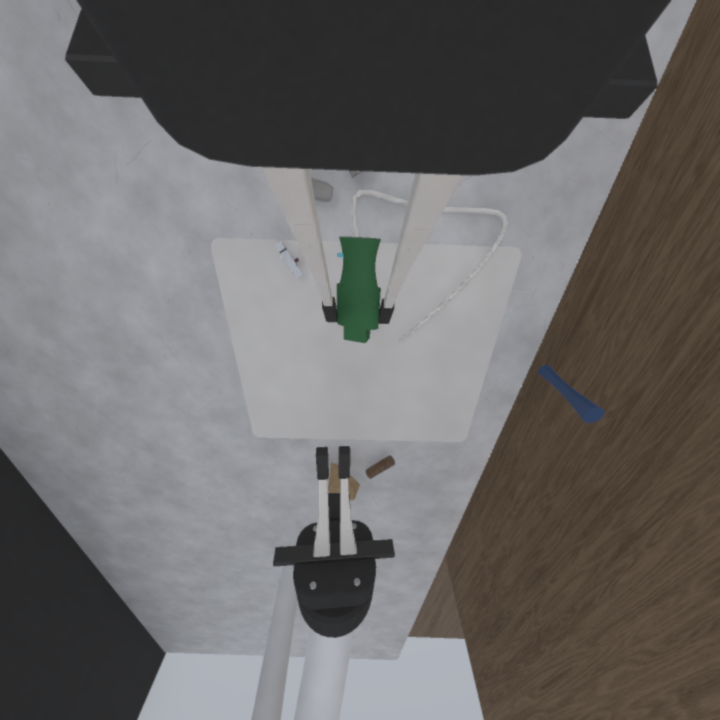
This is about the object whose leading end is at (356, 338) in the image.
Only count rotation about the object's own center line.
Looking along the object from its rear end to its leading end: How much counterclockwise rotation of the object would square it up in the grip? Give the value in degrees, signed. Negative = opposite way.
19
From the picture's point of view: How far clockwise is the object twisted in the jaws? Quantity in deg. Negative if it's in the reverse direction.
19
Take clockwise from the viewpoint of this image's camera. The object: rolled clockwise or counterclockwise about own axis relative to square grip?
Clockwise
